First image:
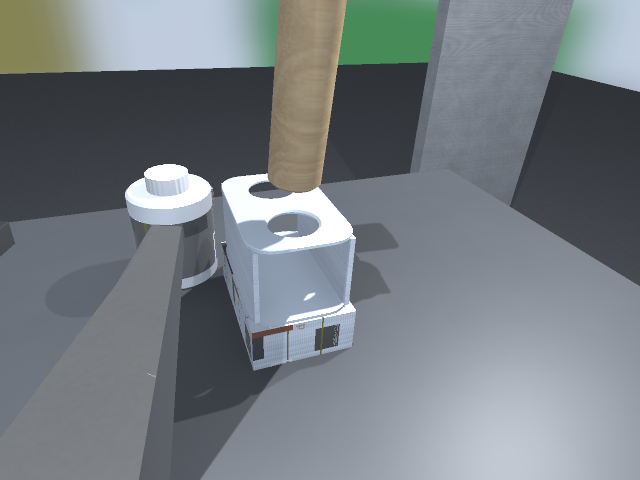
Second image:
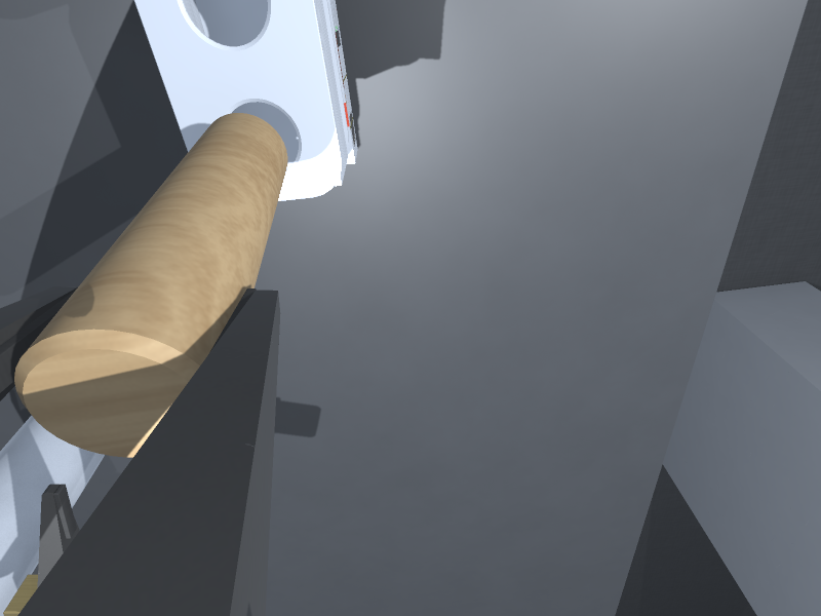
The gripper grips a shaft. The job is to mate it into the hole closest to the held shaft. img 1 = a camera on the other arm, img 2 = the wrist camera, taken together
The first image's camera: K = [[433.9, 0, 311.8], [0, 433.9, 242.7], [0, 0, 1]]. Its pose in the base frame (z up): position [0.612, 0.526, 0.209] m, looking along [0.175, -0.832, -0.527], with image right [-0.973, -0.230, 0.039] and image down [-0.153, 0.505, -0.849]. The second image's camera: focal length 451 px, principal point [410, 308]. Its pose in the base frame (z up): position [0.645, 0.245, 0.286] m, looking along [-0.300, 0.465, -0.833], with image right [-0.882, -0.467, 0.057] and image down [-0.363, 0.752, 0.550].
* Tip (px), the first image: [294, 181]
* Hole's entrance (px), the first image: [293, 222]
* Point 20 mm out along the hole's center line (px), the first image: [293, 191]
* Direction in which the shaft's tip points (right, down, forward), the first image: [-0.12, 0.82, 0.57]
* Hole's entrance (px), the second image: [261, 141]
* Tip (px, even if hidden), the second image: [247, 153]
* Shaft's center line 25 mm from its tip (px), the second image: [234, 178]
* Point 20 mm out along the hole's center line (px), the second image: [250, 154]
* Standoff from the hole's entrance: 25.4 mm
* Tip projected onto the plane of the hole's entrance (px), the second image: [261, 137]
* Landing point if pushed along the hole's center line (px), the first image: [293, 221]

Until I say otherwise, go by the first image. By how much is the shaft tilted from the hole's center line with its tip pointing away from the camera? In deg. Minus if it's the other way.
3.1

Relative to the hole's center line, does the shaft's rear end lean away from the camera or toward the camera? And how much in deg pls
Toward, 3.1 degrees

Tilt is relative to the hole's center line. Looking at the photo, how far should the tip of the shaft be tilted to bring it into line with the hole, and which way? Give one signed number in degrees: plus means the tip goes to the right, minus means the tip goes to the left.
4.3°

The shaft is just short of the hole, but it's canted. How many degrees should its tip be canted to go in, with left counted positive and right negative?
-4.3°

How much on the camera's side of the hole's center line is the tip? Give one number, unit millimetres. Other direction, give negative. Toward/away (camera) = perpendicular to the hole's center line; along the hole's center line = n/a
-1.6

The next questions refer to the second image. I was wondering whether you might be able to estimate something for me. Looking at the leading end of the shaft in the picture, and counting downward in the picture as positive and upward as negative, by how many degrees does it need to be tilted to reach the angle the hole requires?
+4.0°

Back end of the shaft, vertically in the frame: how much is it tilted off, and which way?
4.0°, down
